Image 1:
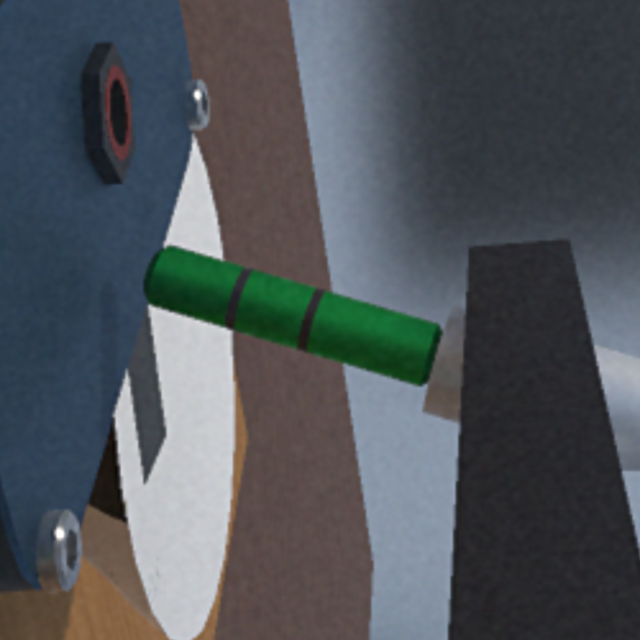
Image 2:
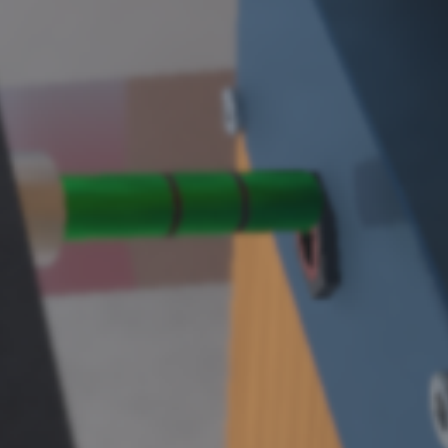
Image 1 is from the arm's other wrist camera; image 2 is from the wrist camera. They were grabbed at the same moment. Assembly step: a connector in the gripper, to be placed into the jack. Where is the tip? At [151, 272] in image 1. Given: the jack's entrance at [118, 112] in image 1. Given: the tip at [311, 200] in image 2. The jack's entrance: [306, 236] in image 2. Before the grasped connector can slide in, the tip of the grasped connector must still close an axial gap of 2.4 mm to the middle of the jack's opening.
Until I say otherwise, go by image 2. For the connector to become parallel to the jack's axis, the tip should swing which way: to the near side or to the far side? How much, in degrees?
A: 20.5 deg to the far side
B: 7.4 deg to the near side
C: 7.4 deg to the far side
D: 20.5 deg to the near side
D

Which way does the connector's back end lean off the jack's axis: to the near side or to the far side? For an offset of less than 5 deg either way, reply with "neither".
Near side

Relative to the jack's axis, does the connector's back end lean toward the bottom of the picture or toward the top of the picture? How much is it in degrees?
2.1 deg up

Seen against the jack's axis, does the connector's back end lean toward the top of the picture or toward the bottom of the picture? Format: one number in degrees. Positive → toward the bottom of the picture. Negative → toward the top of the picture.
-2.1

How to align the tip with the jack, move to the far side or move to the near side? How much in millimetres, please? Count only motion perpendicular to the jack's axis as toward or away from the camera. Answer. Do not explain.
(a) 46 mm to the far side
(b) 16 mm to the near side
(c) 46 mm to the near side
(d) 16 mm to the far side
d

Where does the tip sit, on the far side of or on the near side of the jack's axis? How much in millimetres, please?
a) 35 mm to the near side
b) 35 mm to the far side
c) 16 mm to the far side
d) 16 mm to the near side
d
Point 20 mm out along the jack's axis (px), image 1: [314, 96]
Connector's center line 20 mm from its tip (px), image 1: [342, 329]
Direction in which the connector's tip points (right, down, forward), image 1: [-0.96, -0.26, 0.11]
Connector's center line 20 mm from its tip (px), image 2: [134, 205]
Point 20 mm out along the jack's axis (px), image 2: [126, 250]
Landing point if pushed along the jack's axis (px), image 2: [335, 198]
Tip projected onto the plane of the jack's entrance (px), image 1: [127, 274]

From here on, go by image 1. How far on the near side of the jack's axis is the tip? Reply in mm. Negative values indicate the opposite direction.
0

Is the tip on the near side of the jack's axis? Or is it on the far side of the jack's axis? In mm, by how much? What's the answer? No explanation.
0 mm

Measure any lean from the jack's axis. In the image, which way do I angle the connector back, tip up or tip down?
Tip down

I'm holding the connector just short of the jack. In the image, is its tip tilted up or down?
Up
